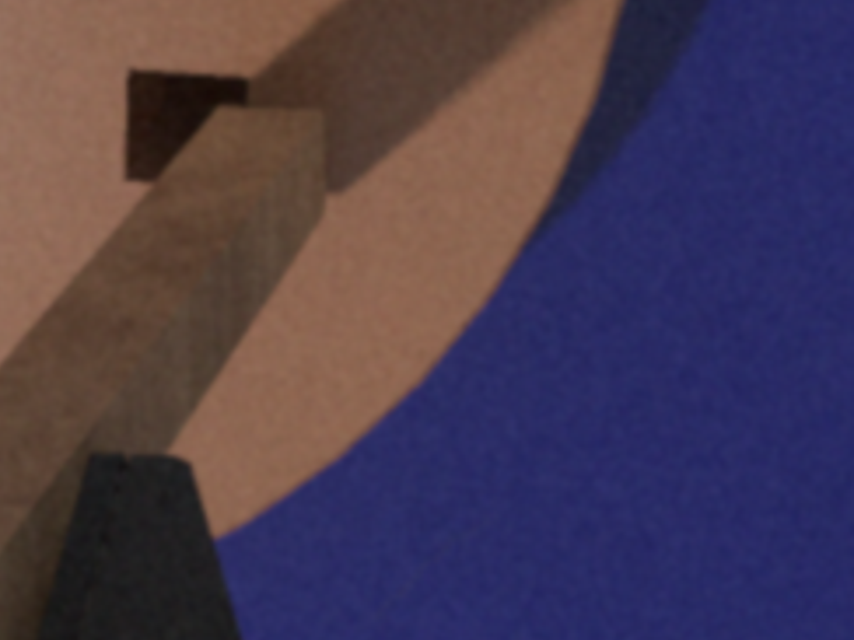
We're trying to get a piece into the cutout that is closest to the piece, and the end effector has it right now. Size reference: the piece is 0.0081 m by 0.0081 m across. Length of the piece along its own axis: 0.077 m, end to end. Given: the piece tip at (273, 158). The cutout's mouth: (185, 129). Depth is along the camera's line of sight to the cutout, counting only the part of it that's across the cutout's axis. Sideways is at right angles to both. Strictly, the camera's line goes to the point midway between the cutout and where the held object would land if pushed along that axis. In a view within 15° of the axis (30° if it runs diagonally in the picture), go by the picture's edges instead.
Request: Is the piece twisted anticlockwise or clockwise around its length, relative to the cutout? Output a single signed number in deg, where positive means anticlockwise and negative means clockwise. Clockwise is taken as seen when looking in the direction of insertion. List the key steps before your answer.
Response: Across its tip, its midline runs from (221, 156) to (325, 161)
Matched to the cutout, that would run from (221, 153) to (325, 164)
So it's rolled about 4° anticlockwise
So: 4
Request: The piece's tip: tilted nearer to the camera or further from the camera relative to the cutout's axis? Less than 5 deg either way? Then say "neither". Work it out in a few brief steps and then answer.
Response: Tip at (273, 158)
50 mm back along its center line: (40, 469)
If it were straight, that would be at (129, 535)
The difference has a component of 25.0 px nearer to the camera
At about 15.75 px/mm, that's 25.0 / 15.75 = 1.6 mm
Its rear end leans asin(1.6 / 50) = 2° that way, so its tip points further from the camera
So: neither
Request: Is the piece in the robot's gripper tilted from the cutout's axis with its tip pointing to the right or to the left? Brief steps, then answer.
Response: Tip at (273, 158)
50 mm back along its center line: (40, 469)
If it were straight, that would be at (129, 535)
The difference has a component of 108.2 px to the left
At about 17.36 px/mm, that's 108.2 / 17.36 = 6.2 mm
Its rear end leans asin(6.2 / 50) = 7° that way, so its tip points to the right
So: Right
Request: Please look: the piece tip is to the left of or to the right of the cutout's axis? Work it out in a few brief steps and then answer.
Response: Tip at (273, 158), cutout at (185, 129)
Gap along the axis ≈ 0.8 mm
Pushed straight in, it lands at (275, 154)
Its miss has a component of 92.0 px to the right
Scale that way ≈ 13.08 px/mm
Offset = 92.0 / 13.08 = 7.0 mm
So: Right
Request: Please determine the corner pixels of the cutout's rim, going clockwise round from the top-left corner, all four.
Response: (127, 68), (248, 76), (243, 189), (123, 181)
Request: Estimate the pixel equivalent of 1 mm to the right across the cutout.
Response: 13.1
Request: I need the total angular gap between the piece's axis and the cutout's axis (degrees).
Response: 7 deg
